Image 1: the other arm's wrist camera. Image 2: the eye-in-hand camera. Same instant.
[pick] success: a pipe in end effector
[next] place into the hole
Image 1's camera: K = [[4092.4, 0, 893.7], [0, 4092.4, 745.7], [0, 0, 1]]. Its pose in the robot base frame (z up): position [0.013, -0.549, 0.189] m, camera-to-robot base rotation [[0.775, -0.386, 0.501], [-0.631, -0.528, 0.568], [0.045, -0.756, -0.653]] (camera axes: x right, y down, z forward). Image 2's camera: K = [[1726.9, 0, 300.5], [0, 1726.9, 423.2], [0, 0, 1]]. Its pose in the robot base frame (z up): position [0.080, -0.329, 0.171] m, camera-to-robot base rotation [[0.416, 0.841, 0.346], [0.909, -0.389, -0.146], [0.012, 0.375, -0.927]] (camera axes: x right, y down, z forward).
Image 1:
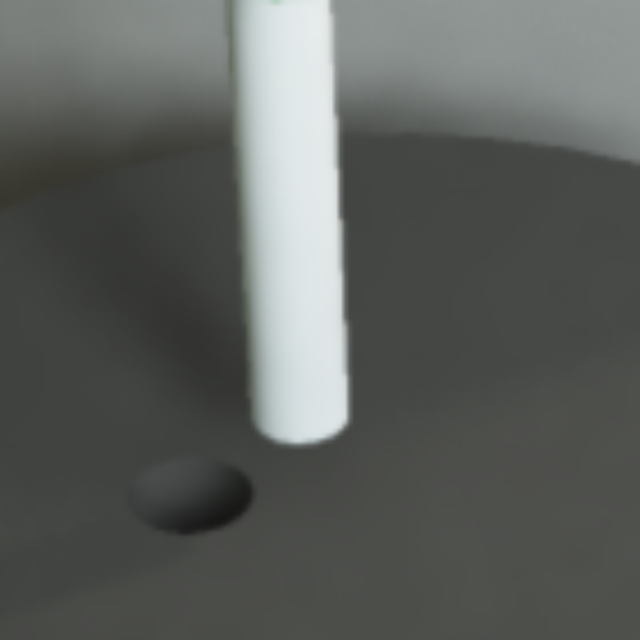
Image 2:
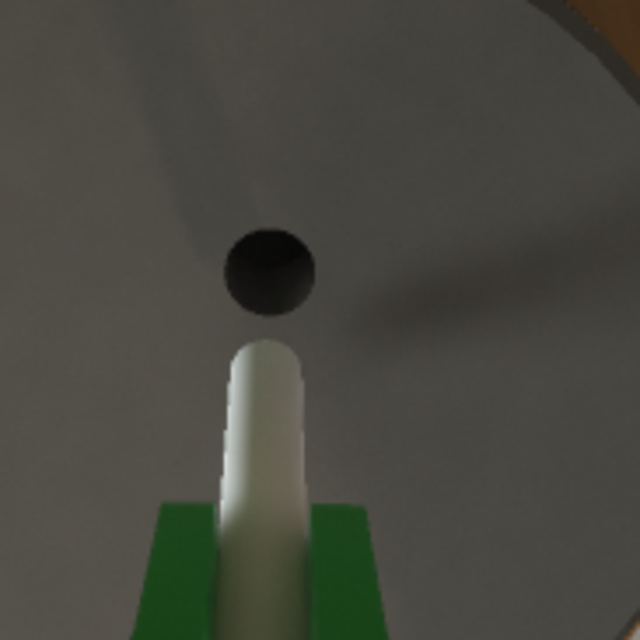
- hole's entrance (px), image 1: (190, 495)
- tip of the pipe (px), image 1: (299, 414)
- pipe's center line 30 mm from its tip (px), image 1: (279, 30)
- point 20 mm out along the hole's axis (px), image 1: (170, 252)
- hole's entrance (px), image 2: (269, 272)
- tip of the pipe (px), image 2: (266, 373)
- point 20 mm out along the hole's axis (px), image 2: (268, 343)
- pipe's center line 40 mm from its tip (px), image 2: (262, 573)
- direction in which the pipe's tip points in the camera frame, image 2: [-0.01, -0.38, 0.92]
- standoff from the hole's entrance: 6 mm
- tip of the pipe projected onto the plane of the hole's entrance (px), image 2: (266, 351)
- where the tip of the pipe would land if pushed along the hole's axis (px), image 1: (304, 485)
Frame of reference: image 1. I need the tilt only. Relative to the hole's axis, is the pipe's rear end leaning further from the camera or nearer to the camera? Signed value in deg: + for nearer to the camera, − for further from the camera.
0.0
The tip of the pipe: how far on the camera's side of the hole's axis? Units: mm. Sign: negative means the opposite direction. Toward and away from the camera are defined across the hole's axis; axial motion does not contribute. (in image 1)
0
